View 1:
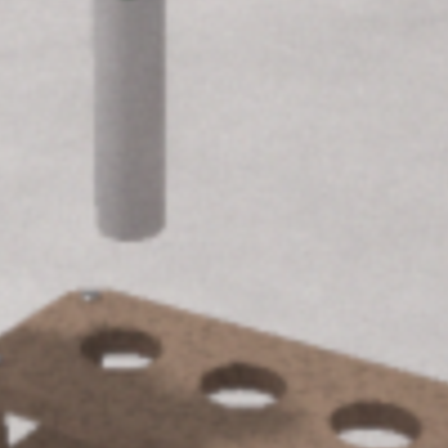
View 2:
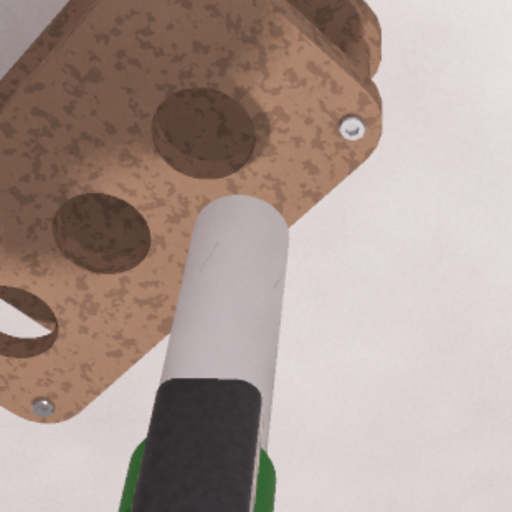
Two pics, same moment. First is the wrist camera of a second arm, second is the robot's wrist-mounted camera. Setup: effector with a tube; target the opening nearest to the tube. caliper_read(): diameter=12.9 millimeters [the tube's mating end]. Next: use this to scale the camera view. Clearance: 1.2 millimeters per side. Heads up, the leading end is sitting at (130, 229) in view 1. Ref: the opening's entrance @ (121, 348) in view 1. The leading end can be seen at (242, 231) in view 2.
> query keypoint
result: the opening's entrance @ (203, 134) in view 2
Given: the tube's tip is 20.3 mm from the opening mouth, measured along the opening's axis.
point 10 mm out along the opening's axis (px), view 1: (121, 298)
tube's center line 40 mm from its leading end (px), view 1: (129, 18)
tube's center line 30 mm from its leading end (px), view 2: (218, 376)
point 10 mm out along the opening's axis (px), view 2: (195, 170)
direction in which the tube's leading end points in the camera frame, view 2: [0.00, -0.63, 0.78]
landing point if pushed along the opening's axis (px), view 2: (254, 155)
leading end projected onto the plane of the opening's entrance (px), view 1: (131, 328)

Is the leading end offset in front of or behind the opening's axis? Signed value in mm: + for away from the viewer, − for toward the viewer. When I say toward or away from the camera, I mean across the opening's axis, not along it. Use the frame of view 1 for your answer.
+7.9

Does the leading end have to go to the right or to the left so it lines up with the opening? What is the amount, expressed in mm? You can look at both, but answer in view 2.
left, 7.9 mm
